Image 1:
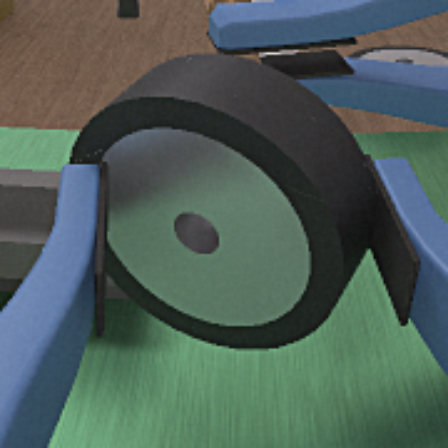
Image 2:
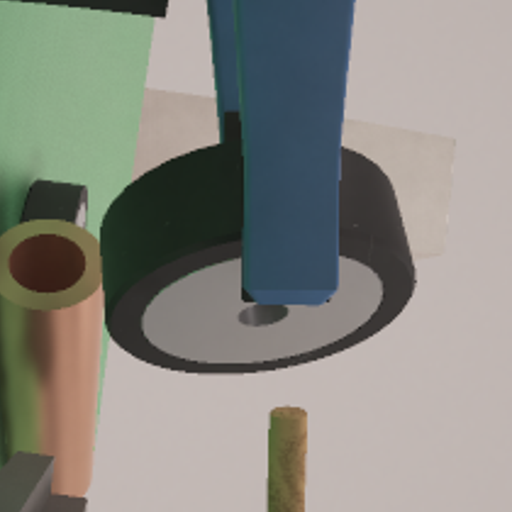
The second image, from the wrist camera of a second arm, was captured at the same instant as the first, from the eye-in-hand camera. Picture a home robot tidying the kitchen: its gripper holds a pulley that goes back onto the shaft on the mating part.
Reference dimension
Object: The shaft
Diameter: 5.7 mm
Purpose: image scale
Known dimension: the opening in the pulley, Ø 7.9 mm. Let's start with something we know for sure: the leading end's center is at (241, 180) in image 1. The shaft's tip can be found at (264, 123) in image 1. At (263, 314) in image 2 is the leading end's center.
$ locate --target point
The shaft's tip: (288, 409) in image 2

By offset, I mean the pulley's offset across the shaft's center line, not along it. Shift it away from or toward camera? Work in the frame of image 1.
Toward

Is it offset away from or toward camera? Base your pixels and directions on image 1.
Away
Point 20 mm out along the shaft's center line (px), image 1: (282, 183)
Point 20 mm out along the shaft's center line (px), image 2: (291, 274)
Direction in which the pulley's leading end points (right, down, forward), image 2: [0.10, 0.89, -0.44]
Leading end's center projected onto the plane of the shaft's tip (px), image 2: (261, 402)
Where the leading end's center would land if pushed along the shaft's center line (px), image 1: (232, 141)
